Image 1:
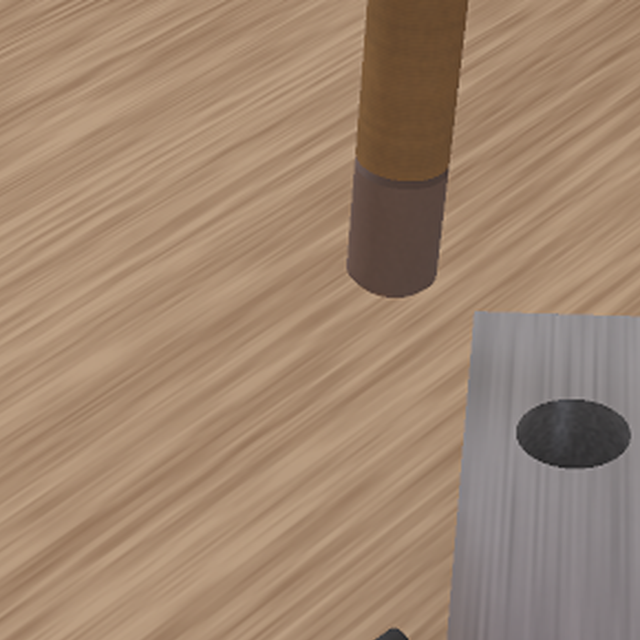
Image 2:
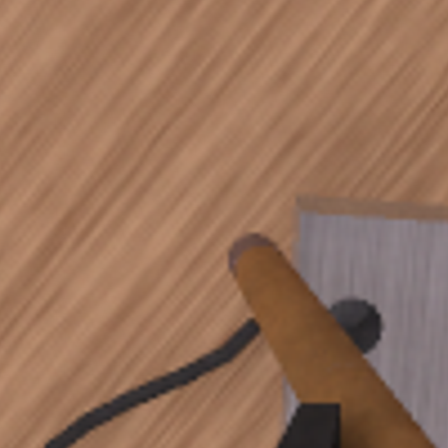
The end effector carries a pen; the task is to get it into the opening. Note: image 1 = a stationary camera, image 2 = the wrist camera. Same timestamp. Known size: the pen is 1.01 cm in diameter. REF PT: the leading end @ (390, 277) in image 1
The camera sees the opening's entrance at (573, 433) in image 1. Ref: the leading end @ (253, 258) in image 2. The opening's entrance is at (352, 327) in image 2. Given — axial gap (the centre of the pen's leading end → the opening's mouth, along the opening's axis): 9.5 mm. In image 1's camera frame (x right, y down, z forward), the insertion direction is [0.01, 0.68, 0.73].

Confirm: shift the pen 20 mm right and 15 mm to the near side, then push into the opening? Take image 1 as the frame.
Not yet. Swing the pen's back end 6° left, pivoting on its leading end. Then make that move, and guide it straight in.
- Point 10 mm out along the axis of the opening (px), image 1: (577, 356)
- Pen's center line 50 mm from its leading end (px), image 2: (289, 314)
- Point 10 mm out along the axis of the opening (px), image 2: (356, 339)
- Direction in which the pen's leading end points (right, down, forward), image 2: [-0.22, -0.25, 0.94]
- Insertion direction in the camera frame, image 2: [-0.12, -0.25, 0.96]
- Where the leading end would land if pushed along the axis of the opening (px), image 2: (253, 250)
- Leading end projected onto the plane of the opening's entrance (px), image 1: (392, 349)
